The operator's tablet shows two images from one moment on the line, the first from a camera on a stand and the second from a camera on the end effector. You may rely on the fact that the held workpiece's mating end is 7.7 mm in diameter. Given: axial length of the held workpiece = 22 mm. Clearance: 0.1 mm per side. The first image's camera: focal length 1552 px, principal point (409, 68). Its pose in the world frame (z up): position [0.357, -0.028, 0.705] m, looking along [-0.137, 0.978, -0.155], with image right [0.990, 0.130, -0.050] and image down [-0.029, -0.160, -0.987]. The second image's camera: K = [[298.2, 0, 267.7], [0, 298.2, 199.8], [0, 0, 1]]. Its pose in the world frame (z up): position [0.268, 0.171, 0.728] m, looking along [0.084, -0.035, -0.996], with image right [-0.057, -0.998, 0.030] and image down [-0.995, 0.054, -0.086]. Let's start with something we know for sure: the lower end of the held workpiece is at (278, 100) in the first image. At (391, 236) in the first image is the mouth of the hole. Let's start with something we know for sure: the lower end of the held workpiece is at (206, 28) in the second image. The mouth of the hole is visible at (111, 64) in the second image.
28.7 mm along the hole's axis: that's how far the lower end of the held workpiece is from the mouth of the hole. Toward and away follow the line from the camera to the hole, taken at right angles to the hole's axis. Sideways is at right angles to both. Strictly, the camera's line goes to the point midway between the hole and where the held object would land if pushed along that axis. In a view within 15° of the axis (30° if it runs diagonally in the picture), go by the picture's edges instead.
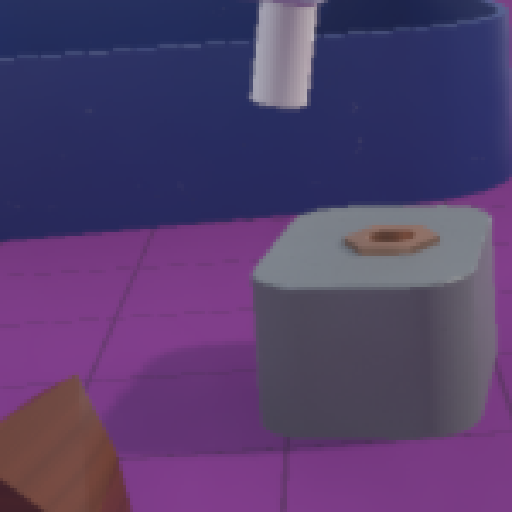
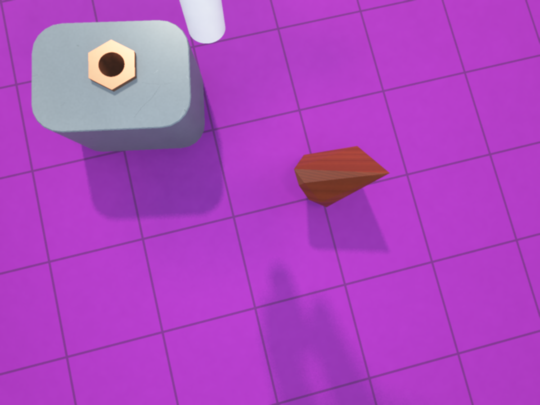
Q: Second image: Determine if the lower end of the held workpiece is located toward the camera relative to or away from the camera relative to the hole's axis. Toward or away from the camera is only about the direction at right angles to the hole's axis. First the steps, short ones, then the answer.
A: The second image: tip at (206, 28), hole at (111, 64)
The first image: tip at (278, 100), hole at (391, 236)
Let g be the gap along the axis, d the offset away from the second image's camera, and s the offset to the right in the second image
s ≈ 24.9 mm
In the second image it looks -5.6 mm out along the axis: 0.6 g + 0.78 d - 0.15 s = -5.6
In the first image it looks 19.5 mm out along the axis: 0.97 g + 0.09 d - 0.24 s = 19.5
Solving: g = 28.5 mm, d = -24.3 mm
Answer: Toward
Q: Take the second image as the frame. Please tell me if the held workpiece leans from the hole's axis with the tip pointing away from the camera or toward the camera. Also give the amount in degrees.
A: Toward, 8°
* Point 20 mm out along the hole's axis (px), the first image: (385, 115)
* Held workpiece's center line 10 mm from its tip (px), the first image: (286, 30)
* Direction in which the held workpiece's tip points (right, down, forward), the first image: [-0.12, 0.98, 0.18]
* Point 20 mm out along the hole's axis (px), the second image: (70, 19)
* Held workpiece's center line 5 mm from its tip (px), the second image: (202, 7)
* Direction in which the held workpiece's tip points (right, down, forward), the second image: [-0.02, 0.25, 0.97]
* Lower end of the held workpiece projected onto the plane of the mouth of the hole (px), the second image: (223, 90)
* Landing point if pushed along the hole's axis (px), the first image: (291, 299)
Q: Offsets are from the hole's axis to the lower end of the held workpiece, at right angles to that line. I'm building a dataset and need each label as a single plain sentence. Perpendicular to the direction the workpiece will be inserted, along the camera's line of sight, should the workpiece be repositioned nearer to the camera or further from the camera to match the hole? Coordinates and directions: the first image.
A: It should be repositioned further from the camera.
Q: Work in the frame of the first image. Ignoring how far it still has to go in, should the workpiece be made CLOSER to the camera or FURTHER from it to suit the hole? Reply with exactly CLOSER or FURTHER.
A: FURTHER
